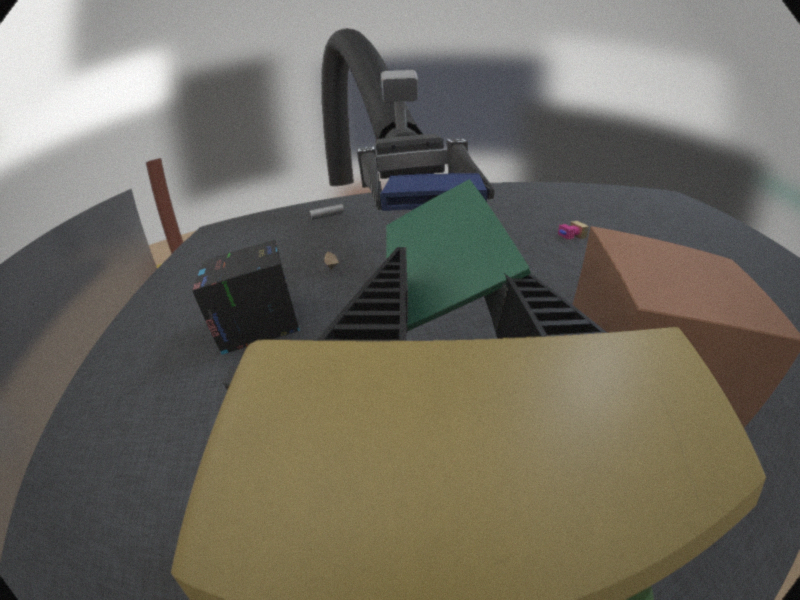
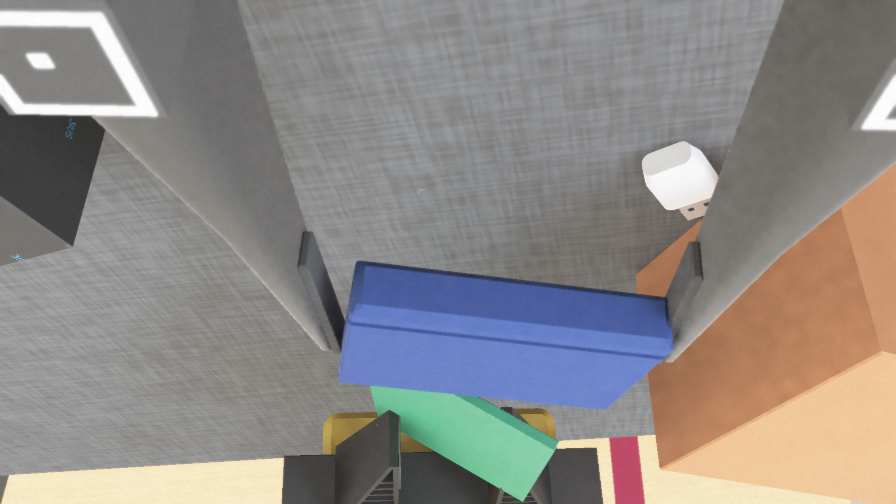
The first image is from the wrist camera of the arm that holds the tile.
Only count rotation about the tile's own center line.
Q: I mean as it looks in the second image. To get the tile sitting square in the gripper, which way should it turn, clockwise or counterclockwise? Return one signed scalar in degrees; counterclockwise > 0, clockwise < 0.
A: +32
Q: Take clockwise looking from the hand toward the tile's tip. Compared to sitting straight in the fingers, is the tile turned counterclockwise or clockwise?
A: Counterclockwise
